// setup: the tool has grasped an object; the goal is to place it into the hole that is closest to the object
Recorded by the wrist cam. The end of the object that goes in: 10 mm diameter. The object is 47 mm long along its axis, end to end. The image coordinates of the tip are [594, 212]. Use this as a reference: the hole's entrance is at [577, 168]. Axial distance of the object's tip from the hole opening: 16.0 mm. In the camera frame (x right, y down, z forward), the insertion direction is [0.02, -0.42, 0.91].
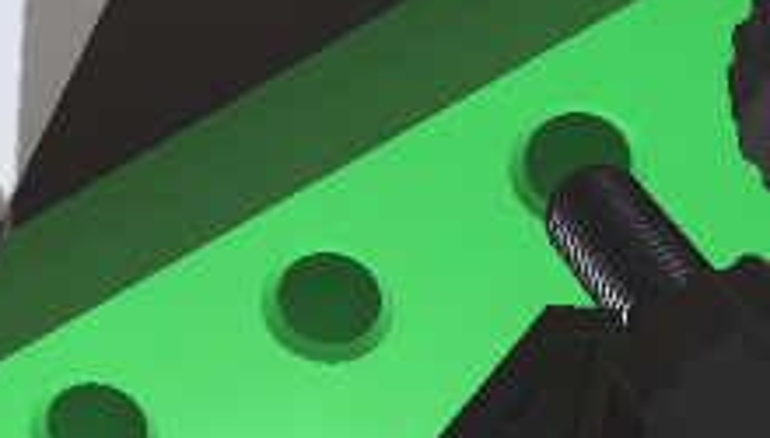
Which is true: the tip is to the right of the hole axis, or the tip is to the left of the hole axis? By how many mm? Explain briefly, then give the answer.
Tip at [594, 212], hole at [577, 168]
Gap along the axis ≈ 16.0 mm
Pushed straight in, it lands at [596, 140]
Its miss has a component of 17.6 px to the right
Scale that way ≈ 10.11 px/mm
Offset = 17.6 / 10.11 = 1.7 mm
Answer: right, 1.7 mm

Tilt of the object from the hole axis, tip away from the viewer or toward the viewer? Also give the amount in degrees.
away, 5 degrees

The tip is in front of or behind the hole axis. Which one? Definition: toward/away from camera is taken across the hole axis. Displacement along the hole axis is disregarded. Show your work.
Tip at [594, 212], hole at [577, 168]
Gap along the axis ≈ 16.0 mm
Pushed straight in, it lands at [596, 140]
Its miss has a component of 28.7 px toward the viewer
Scale that way ≈ 9.19 px/mm
Offset = 28.7 / 9.19 = 3.1 mm
Answer: in front

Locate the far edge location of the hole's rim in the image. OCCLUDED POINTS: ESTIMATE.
[575, 217]

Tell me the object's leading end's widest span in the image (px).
105 px

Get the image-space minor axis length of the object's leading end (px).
92 px

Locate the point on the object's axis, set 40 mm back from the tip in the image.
[753, 412]

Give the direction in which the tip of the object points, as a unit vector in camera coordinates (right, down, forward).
[-0.29, -0.34, 0.89]

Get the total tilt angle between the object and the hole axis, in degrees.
18 degrees
